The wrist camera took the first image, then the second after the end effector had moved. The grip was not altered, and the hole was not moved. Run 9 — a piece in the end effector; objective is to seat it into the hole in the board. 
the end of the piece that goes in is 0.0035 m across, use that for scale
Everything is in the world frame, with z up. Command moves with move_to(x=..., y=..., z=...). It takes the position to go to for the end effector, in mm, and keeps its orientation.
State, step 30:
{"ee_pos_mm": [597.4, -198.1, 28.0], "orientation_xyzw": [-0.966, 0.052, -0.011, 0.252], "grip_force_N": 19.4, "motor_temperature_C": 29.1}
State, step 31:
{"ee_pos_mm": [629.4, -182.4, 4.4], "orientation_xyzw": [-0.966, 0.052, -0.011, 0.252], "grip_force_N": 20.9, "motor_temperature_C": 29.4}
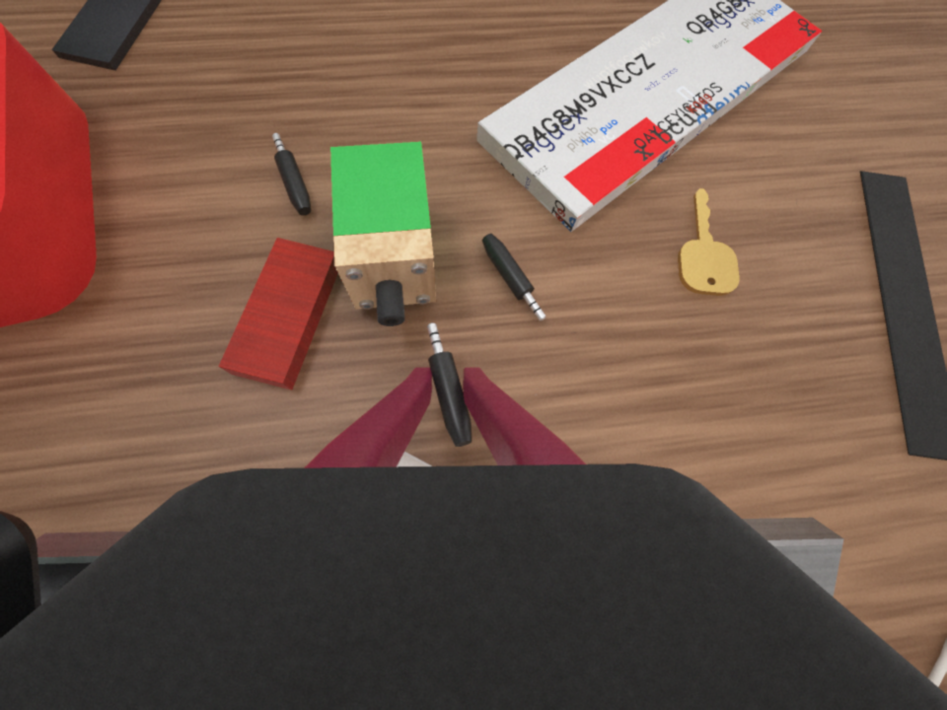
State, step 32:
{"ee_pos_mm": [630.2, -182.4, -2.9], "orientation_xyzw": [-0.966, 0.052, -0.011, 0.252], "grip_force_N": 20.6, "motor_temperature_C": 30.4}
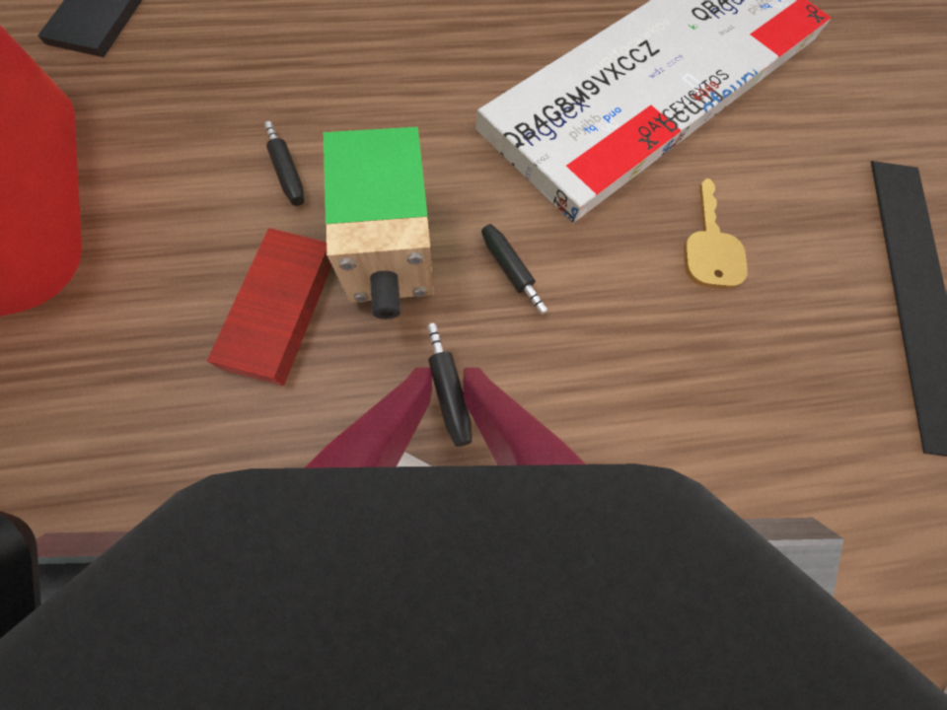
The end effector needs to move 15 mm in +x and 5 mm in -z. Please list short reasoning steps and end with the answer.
Now at [630.2, -182.4, -2.9]
Move by [15.0, 0.0, -5.0]
x: 630.2 + 15.0 = 645.2
y: -182.4 + 0.0 = -182.4
z: -2.9 - 5.0 = -7.9
=> move_to(x=645.2, y=-182.4, z=-7.9)
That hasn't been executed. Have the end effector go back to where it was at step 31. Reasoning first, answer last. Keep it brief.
Now at [630.2, -182.4, -2.9]
Move by [-0.8, 0.0, 7.3]
x: 630.2 - 0.8 = 629.4
y: -182.4 + 0.0 = -182.4
z: -2.9 + 7.3 = 4.4
=> move_to(x=629.4, y=-182.4, z=4.4)
